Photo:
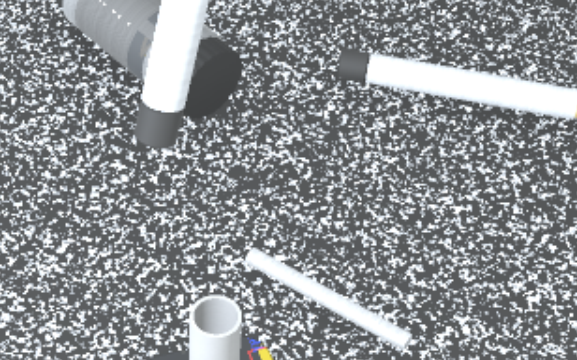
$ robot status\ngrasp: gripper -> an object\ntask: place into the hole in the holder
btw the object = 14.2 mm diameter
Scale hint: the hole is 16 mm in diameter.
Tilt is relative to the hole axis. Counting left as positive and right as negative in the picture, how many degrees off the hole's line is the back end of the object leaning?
-11°
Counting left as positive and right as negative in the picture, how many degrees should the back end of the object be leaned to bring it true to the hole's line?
11°
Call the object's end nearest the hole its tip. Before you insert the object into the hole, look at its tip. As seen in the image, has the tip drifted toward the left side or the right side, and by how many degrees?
The left side, 11 degrees
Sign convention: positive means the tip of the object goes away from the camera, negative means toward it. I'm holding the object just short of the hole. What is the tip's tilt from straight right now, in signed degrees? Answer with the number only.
-18
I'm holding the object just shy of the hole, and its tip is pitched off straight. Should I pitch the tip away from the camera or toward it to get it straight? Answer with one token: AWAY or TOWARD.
AWAY
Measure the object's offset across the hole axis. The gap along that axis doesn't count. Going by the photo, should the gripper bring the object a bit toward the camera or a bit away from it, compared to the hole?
A bit toward the camera, 16 mm.
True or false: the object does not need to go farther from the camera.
True
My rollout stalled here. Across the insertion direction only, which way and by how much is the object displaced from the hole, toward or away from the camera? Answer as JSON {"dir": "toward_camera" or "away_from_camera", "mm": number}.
{"dir": "away_from_camera", "mm": 16}
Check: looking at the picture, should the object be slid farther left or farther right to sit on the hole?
Farther right
